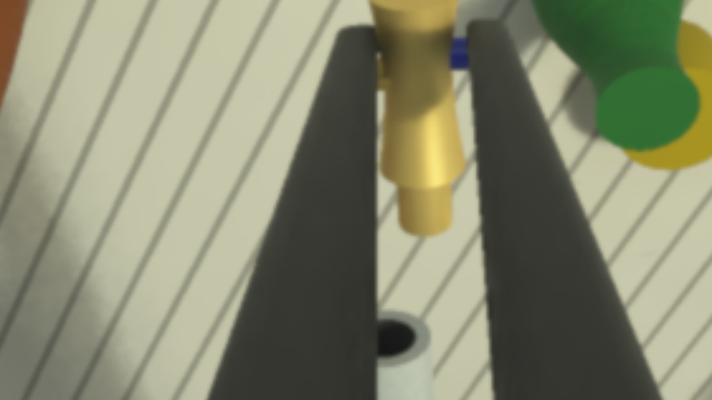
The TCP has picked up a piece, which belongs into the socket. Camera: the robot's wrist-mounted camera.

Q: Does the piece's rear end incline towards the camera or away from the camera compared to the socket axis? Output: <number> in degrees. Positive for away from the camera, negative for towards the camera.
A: 0
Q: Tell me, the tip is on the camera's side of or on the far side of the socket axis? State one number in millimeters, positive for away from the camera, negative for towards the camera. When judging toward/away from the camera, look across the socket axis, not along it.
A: 9
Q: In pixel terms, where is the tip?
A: [425, 222]
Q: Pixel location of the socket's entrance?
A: [384, 338]
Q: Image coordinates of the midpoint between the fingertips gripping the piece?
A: [422, 34]
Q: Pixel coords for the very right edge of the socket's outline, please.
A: [416, 336]
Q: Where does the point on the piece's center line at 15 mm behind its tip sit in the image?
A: [419, 109]
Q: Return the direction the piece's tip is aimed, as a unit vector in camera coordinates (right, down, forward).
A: [0.05, 0.86, 0.51]
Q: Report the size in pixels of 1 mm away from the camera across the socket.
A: 5.5
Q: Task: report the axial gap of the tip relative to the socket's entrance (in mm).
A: 9
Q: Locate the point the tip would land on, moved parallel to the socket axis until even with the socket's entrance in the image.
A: [429, 286]
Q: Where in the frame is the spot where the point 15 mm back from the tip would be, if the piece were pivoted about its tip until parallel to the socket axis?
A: [419, 109]
